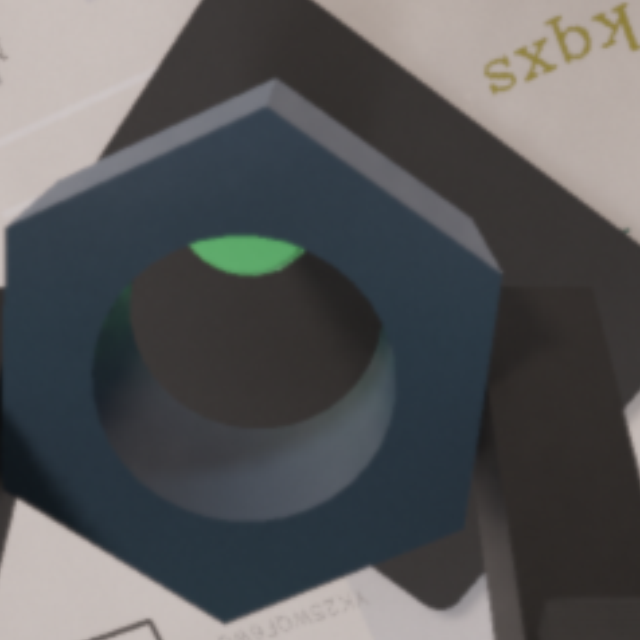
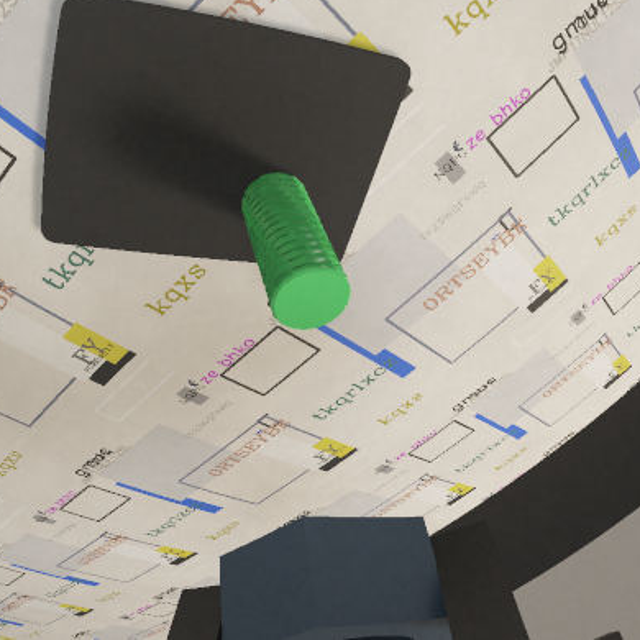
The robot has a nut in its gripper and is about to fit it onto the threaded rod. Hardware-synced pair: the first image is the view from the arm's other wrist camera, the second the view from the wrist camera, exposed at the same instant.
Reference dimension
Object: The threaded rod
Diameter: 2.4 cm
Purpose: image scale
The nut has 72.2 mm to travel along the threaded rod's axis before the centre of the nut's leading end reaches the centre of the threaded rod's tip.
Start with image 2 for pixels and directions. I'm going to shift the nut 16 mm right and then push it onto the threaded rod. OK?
Not yet. Tilt the nut's back end 8° right and 4° away from the camera, pivoting on its leading end. Then make that move, and slide it straight on.
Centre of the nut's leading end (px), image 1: (256, 312)
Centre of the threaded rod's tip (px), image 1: (244, 202)
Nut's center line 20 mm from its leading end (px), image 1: (244, 383)
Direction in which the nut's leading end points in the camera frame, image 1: [0.00, -0.32, 0.95]
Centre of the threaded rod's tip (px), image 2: (312, 301)
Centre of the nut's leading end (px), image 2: (332, 559)
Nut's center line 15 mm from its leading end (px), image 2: (343, 628)
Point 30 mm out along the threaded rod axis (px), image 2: (344, 382)
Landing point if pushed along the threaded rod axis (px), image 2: (258, 318)
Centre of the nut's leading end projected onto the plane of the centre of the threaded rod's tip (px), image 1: (344, 218)
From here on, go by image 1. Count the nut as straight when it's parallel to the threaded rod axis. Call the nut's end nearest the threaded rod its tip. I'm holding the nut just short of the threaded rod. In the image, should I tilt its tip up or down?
Down
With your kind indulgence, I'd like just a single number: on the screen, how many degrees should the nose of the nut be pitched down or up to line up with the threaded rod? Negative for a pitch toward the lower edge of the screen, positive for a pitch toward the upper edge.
-5°
